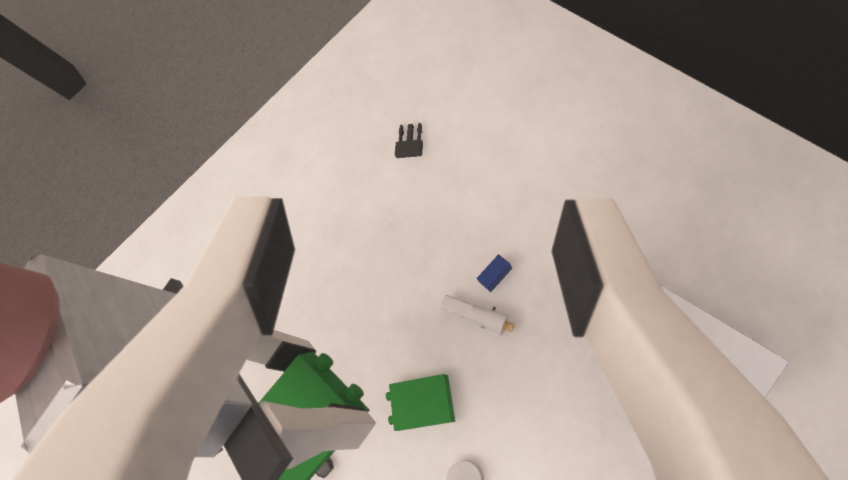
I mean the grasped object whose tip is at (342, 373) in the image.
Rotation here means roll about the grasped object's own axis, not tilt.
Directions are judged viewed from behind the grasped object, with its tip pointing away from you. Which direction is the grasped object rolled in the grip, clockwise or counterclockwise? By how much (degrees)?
24.0° clockwise
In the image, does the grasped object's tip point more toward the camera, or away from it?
toward
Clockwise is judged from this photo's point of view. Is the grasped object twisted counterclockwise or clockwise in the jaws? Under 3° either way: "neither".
counterclockwise
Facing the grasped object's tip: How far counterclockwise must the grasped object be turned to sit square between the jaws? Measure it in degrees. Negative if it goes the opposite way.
-24.0
